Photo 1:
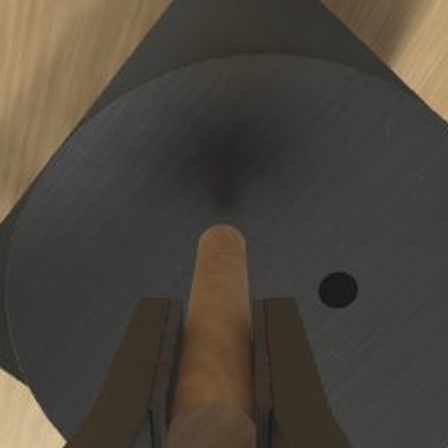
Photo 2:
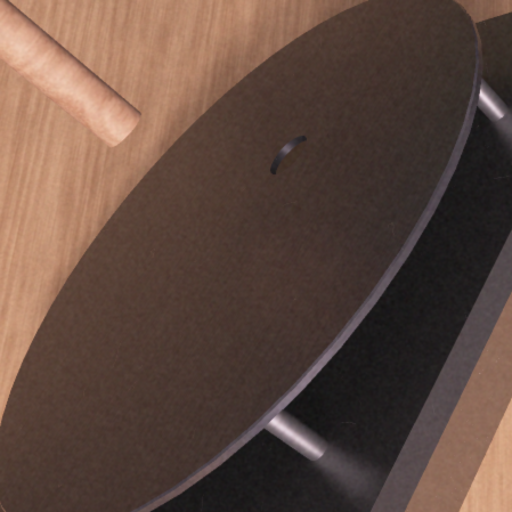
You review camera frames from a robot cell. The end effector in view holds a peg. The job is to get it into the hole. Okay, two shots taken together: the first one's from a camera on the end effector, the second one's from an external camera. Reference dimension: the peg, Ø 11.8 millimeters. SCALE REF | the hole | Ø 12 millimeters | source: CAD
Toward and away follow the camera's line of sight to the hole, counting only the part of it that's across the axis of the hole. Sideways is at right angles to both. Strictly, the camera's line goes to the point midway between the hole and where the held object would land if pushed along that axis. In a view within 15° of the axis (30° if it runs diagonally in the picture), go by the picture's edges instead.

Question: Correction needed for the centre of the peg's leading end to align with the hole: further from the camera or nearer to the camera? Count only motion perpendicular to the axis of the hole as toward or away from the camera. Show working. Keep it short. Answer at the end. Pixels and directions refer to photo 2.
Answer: Photo 2: tip at [124, 129], hole at [288, 154]
Photo 1: tip at [222, 246], hole at [338, 290]
Let g be the gap along the axis, d the offset away from photo 2's camera, and s the offset downward in photo 2
s ≈ 21.4 mm
In photo 2 it looks 34.1 mm out along the axis: 0.94 g + 0.35 d - 0.02 s = 34.1
In photo 1 it looks -20.3 mm out along the axis: 0.43 g - 0.9 d + 0.03 s = -20.3
Solving: g = 23.8 mm, d = 34.7 mm
Final answer: Nearer

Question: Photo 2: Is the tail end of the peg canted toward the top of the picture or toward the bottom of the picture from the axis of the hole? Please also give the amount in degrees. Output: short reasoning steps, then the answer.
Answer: Tip at [124, 129]
30 mm back along its center line: [25, 47]
If it were straight, that would be at [24, 47]
The difference has a component of 0.5 px toward the top of the picture
At about 4.23 px/mm, that's 0.5 / 4.23 = 0.1 mm
Its tail end leans asin(0.1 / 30) = 0° that way
Final answer: 0 degrees

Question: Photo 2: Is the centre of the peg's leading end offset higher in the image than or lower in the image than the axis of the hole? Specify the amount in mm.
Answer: Lower, 21.4 mm

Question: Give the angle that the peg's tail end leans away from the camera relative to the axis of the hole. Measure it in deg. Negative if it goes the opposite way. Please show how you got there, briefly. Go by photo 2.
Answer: If it were straight, the peg would be seen about 76° from end-on
It's seen about 76° from end-on
Its tail end leans 76 - 76 = 0°
Final answer: 0
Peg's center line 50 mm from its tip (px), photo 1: [217, 346]
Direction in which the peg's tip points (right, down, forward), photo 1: [-0.01, -0.32, 0.95]
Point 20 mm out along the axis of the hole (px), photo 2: [226, 99]
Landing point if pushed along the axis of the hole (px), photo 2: [196, 188]
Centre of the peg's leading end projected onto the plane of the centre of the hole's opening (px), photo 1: [224, 219]

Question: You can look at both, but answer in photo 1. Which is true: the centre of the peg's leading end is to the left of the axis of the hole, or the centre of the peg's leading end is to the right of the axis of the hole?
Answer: Left

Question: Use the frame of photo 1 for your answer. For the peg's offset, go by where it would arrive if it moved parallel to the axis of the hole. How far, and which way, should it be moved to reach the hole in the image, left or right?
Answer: 28.5 mm right

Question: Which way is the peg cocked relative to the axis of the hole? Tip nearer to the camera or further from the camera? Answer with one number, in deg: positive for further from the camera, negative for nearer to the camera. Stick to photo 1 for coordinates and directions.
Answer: -1
